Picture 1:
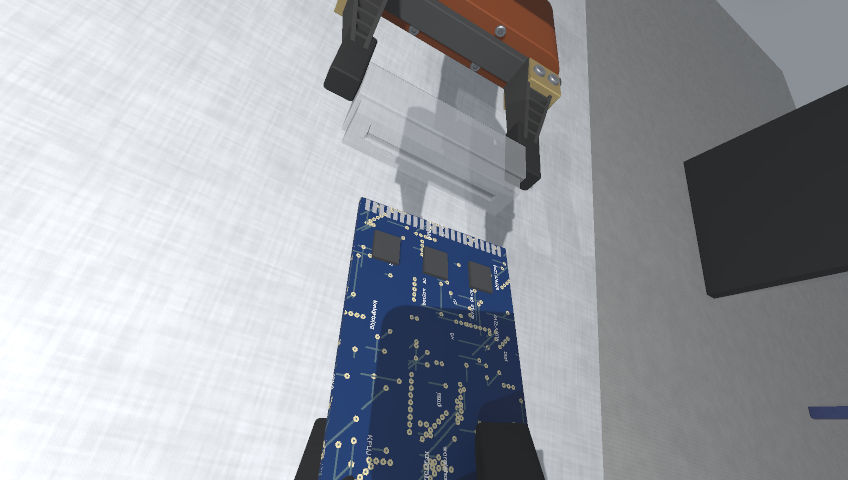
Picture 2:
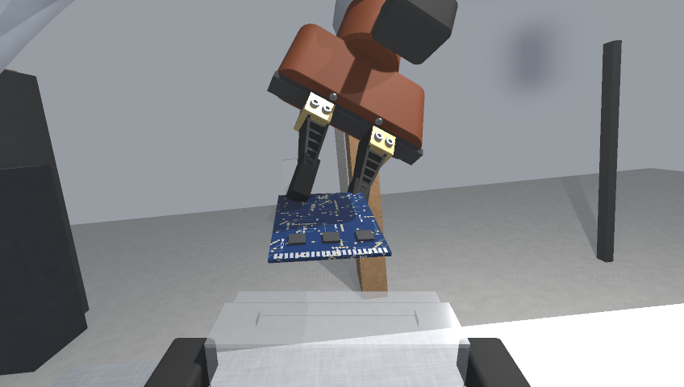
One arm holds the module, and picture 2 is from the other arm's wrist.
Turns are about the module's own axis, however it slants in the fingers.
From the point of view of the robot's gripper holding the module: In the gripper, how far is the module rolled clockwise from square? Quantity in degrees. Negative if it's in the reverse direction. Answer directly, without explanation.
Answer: +28.1
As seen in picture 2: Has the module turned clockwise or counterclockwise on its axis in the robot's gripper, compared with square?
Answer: Counterclockwise
